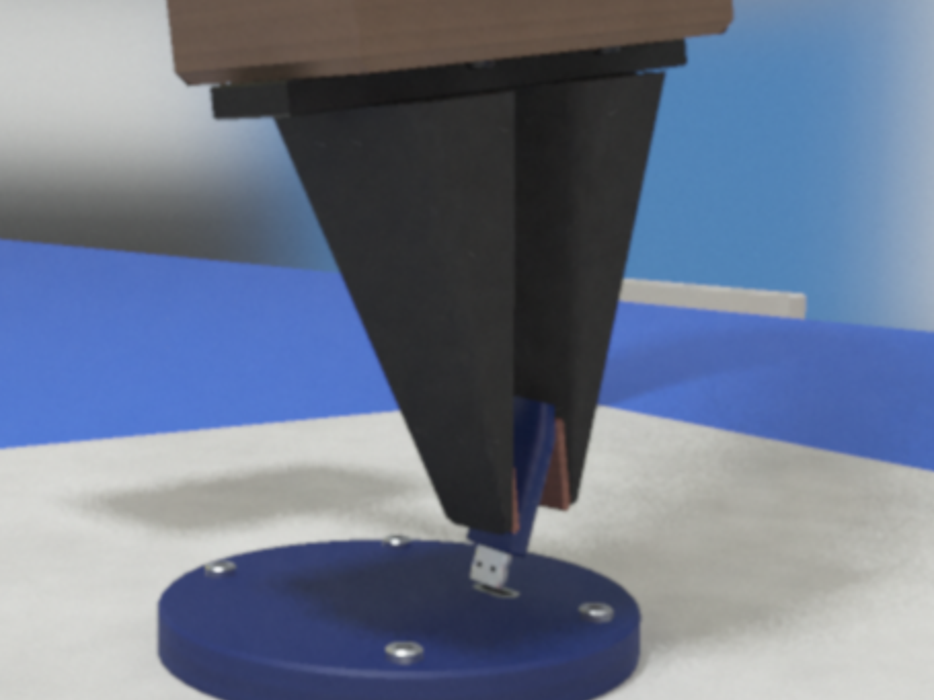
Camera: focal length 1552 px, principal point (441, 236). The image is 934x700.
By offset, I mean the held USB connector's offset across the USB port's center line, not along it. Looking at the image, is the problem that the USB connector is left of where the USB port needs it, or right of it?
It's left of it.

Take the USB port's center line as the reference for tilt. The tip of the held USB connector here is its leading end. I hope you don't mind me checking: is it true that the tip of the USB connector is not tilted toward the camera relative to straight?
No

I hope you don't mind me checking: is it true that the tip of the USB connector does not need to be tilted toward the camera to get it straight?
Yes

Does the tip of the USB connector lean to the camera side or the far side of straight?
It leans to the camera side, by 9°.

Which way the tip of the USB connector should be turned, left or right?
It should be turned to the right.
